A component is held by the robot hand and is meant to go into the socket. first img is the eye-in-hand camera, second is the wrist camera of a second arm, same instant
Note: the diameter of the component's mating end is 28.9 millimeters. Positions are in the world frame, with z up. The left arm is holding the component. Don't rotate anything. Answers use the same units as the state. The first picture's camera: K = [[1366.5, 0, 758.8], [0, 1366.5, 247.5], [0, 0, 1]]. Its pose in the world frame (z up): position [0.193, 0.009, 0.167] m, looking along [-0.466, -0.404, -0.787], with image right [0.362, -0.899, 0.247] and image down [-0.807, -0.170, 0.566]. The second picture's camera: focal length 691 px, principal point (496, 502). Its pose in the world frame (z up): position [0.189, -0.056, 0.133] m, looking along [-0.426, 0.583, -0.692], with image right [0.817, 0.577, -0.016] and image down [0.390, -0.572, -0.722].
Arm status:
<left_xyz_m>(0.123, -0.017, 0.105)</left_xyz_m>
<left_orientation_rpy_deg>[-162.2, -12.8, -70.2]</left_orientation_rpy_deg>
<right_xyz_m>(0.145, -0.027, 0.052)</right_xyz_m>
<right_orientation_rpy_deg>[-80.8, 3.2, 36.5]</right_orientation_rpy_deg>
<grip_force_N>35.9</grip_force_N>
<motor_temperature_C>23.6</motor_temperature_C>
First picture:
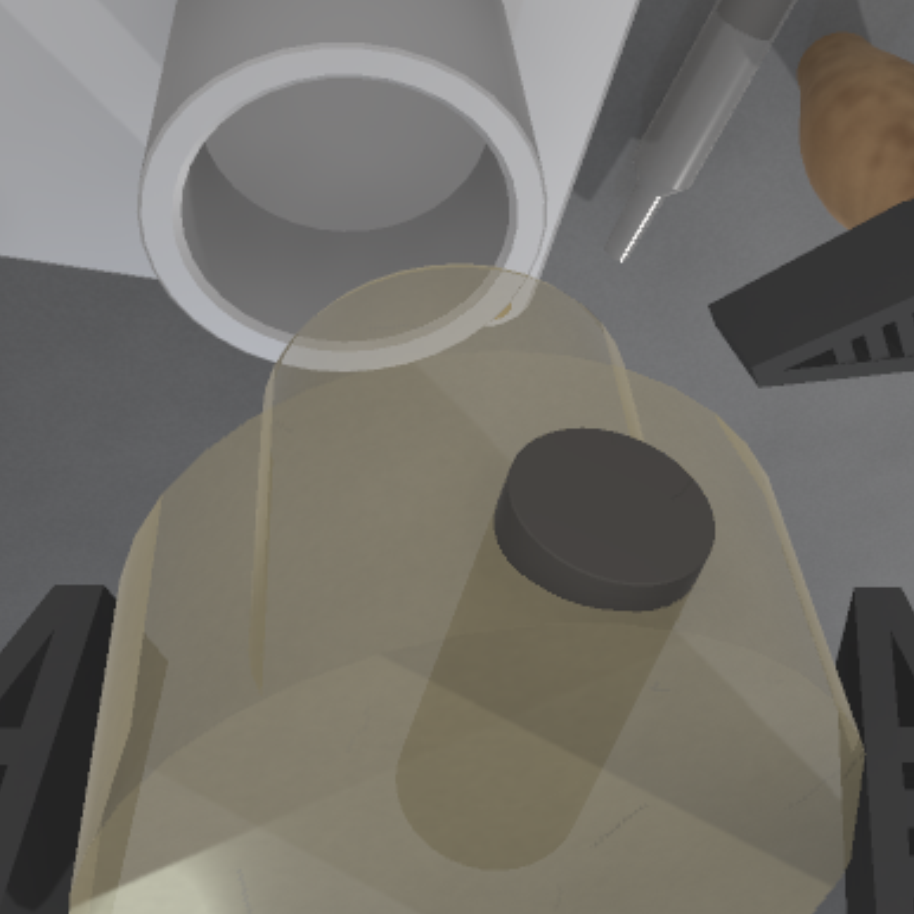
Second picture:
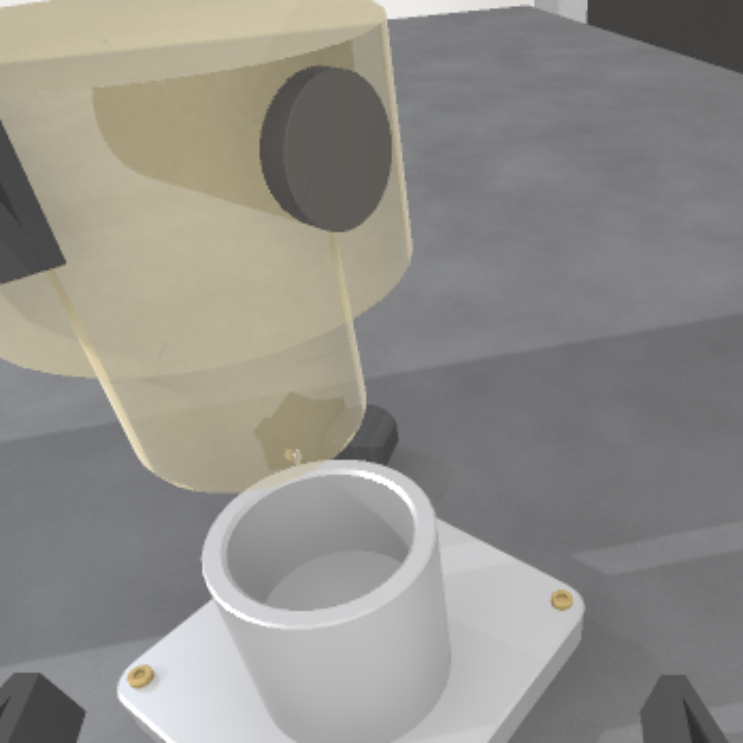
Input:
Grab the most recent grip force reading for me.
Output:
35.9 N
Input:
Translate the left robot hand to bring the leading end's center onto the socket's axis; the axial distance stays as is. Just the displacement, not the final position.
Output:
(-0.003, 0.007, 0.000)
